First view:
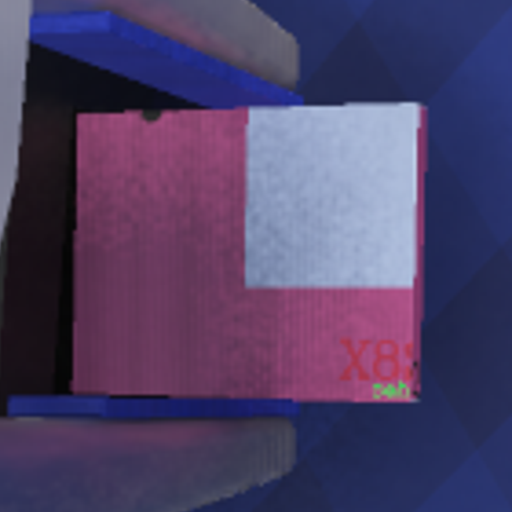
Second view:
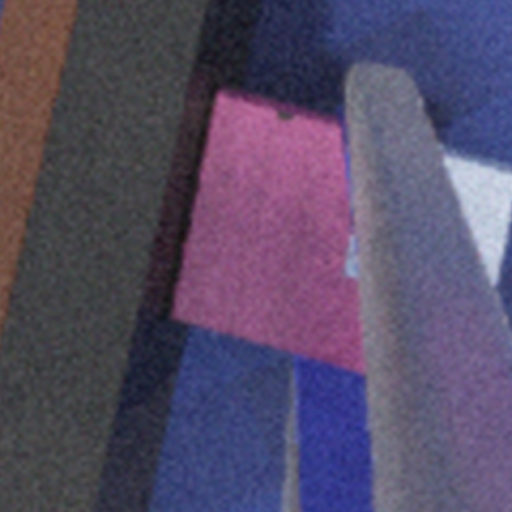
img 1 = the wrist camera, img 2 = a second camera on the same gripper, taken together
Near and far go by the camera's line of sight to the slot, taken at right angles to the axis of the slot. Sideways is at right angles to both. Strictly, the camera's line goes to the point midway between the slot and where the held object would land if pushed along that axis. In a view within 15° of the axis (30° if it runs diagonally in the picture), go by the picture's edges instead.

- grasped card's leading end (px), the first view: (80, 254)
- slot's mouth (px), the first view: (76, 253)
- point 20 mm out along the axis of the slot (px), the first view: (237, 244)
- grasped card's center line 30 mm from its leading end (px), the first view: (396, 254)
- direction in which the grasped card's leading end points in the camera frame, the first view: [-0.91, -0.04, 0.41]
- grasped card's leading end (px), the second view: (195, 200)
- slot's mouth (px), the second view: (191, 197)
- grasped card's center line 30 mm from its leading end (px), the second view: (475, 279)
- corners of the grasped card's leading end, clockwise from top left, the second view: (220, 86), (175, 305), (171, 316), (217, 94)
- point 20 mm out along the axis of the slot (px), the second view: (363, 274)
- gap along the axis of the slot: 0.6 mm
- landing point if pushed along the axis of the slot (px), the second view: (191, 198)
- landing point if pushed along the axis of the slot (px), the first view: (75, 254)
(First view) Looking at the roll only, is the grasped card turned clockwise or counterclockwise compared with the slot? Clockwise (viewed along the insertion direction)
counterclockwise
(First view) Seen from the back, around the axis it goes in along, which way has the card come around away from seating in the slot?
Counterclockwise
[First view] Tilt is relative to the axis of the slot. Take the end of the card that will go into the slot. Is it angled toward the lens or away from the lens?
Toward the lens
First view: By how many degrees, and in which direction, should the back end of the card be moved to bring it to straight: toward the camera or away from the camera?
17°, toward the camera
